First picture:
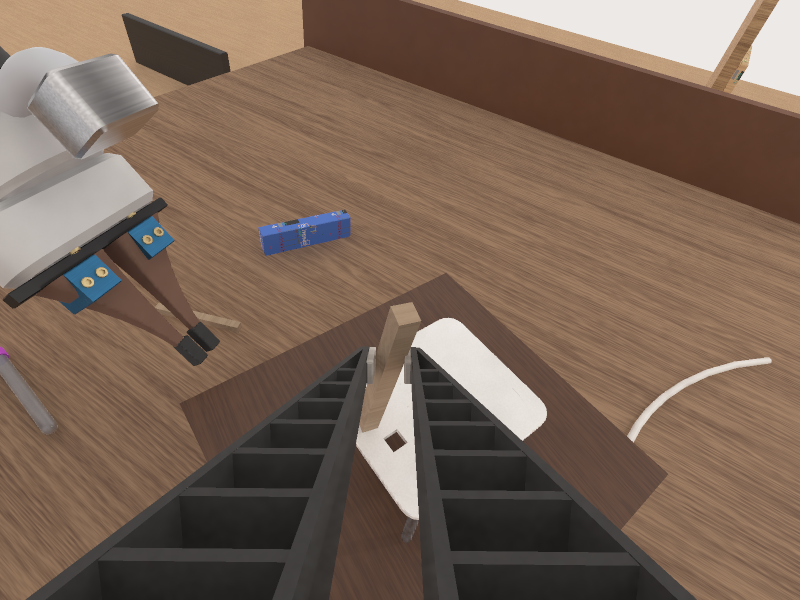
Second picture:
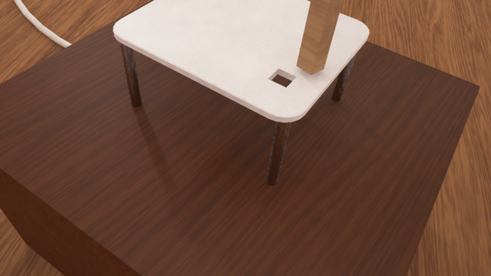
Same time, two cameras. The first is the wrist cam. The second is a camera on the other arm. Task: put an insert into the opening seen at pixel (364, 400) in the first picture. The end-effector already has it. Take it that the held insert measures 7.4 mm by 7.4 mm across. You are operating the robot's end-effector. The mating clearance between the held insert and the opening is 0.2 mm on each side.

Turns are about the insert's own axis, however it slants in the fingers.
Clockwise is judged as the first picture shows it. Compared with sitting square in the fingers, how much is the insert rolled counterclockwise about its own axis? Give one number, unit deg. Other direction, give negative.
+22
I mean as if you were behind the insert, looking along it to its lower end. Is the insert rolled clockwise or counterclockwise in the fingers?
counterclockwise
